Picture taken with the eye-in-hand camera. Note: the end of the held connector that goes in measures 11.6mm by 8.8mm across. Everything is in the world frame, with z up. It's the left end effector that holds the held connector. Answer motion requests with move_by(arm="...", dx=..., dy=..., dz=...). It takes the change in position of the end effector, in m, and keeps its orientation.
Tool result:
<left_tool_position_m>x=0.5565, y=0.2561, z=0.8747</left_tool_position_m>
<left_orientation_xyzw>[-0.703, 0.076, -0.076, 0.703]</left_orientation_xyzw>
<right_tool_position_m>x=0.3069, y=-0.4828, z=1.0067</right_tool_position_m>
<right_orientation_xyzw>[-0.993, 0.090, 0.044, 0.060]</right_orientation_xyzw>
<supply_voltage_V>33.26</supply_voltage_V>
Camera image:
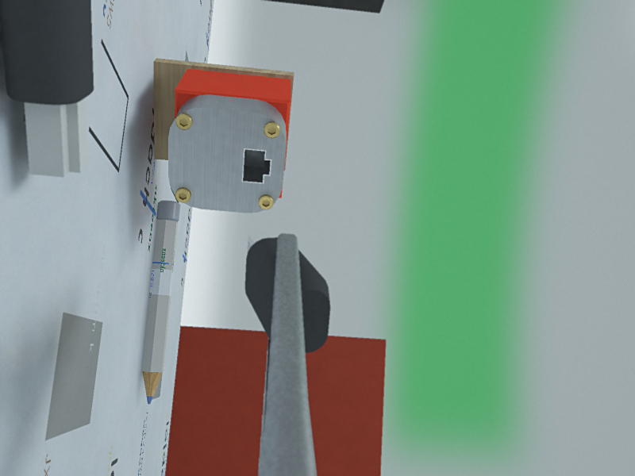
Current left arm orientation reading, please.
[-0.703, 0.076, -0.076, 0.703]
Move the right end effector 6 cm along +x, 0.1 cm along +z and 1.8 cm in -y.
move_by(arm="right", dx=0.0600, dy=-0.0180, dz=0.0010)
